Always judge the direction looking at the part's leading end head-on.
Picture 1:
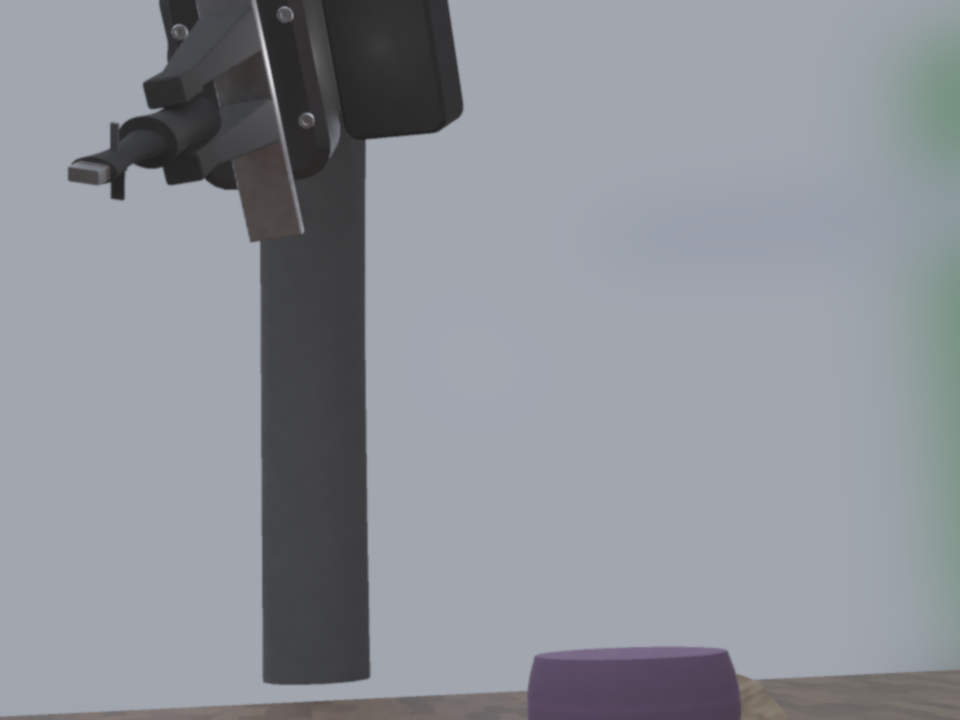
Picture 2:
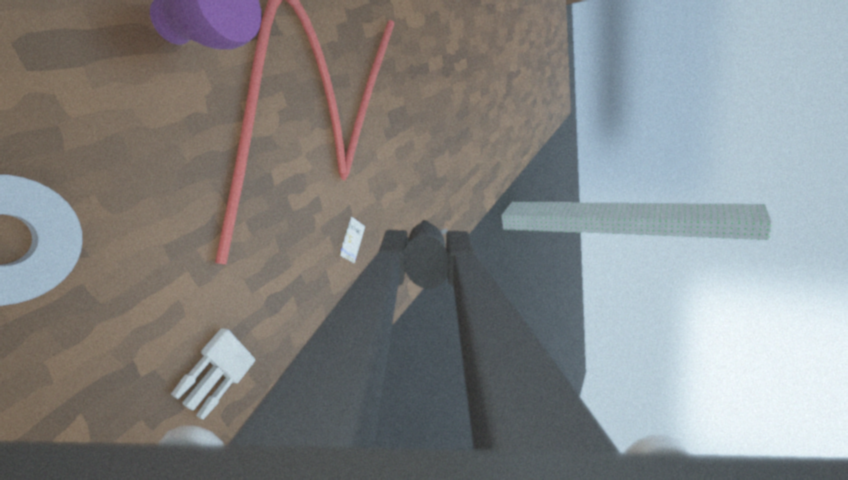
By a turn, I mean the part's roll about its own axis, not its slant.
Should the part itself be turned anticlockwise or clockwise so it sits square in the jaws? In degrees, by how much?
anticlockwise, 15.6°
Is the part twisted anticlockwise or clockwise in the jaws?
clockwise
